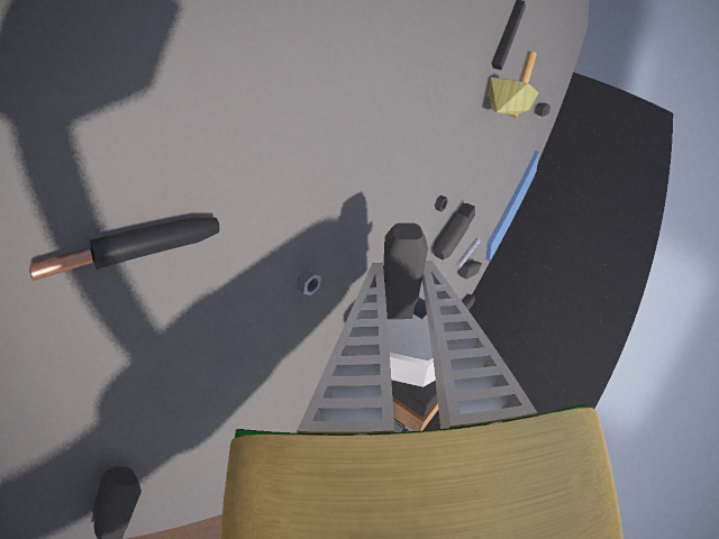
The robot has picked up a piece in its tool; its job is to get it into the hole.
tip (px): [398, 310]
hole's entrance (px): [417, 306]
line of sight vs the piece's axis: 35°
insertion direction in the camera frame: [0.07, 0.69, 0.72]
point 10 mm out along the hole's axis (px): [419, 295]
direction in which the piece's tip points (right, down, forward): [0.02, 0.66, 0.75]
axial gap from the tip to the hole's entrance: 15.7 mm
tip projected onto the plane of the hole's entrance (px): [397, 327]
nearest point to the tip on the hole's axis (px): [419, 288]
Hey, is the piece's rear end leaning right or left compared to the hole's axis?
right
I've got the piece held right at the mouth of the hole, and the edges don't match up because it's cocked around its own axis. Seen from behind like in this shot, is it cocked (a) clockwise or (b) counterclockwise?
b
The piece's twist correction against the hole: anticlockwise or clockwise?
The twist correction is clockwise.
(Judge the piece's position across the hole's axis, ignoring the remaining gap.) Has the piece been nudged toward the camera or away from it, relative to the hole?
Toward it
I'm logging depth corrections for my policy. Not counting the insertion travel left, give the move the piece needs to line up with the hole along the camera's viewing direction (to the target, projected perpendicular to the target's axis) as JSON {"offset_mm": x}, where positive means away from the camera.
{"offset_mm": 15.3}
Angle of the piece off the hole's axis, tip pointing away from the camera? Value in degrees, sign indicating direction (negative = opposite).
2
